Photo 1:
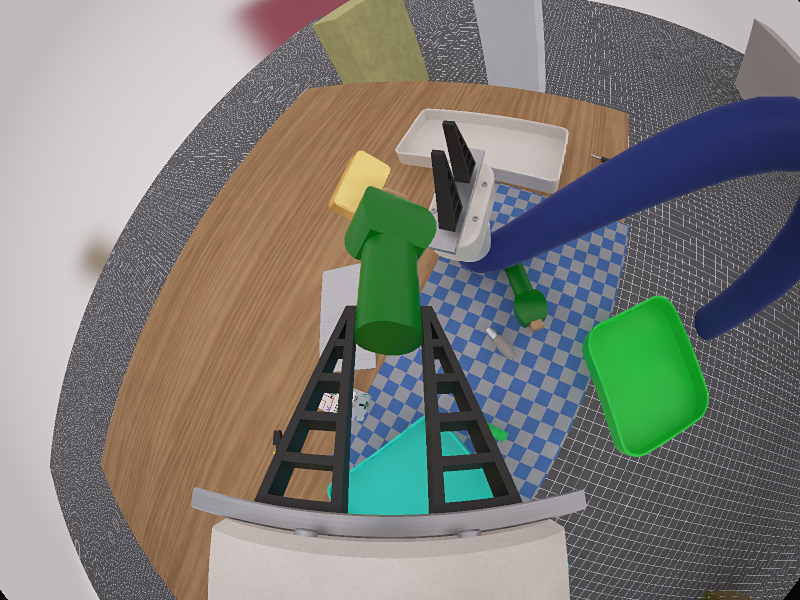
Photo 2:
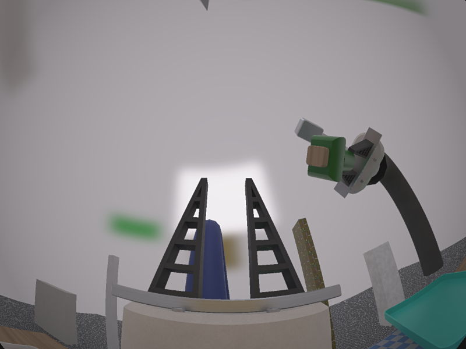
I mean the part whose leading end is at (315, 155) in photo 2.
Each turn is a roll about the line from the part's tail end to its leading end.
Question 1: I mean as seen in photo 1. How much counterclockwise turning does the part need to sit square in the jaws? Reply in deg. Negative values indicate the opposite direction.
+25
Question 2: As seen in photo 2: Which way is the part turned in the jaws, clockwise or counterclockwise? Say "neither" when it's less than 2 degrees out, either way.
Counterclockwise
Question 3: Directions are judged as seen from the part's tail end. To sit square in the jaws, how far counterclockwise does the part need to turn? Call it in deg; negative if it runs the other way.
+25
